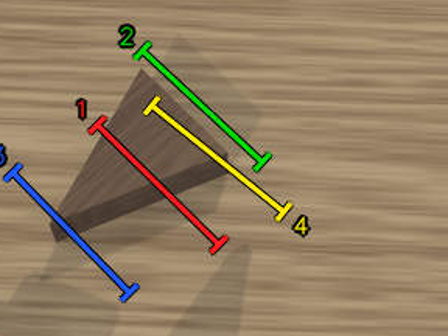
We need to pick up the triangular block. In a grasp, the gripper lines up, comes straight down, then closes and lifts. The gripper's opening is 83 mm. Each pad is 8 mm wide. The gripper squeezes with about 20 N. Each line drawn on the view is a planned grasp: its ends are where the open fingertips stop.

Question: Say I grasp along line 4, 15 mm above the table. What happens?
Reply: A finger hits the triangular block on the way in.
